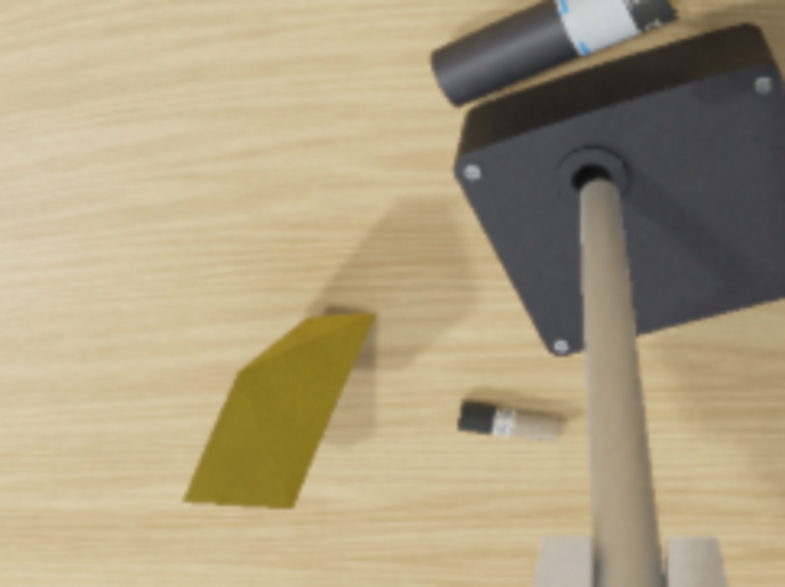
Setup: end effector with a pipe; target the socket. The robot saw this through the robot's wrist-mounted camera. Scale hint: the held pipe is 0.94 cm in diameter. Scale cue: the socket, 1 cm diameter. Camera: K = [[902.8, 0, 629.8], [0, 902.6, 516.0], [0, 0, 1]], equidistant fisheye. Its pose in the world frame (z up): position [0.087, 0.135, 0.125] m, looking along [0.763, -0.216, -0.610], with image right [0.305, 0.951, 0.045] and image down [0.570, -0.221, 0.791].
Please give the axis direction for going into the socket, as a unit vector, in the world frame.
[0.00, 0.00, -1.00]
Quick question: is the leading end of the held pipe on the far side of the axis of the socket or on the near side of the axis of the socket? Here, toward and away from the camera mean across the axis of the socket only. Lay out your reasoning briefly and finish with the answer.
Tip at [599, 197], socket at [592, 181]
Gap along the axis ≈ 24.9 mm
Pushed straight in, it lands at [597, 148]
Its miss has a component of 32.6 px to the near side
Scale that way ≈ 3.21 px/mm
Offset = 32.6 / 3.21 = 10.2 mm
Answer: Near side
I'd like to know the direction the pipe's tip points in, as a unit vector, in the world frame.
[0.13, -0.06, -0.99]
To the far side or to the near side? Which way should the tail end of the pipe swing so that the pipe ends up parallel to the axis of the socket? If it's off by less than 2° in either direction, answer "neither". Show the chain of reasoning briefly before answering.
Tip at [599, 197]
50 mm back along its center line: [607, 303]
If it were straight, that would be at [605, 332]
The difference has a component of 26.8 px to the near side
At about 3.92 px/mm, that's 26.8 / 3.92 = 6.8 mm
Its tail end leans asin(6.8 / 50) = 8° that way, so its tip points to the far side
Answer: Far side
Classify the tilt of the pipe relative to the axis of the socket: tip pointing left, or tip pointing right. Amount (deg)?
1° left
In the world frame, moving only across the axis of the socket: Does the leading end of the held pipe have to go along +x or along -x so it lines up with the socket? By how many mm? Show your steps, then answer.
Move right ≈ -1.8 mm, along [0.30, 0.95, 0.00]
Move to the far side ≈ 10.2 mm, along [0.95, -0.30, 0.00]
x: -1.8 × 0.3 + 10.2 × 0.95 = 9.1 mm
Answer: 9.1 mm +x
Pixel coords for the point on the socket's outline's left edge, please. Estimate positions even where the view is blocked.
[573, 181]
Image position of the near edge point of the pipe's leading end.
[599, 180]
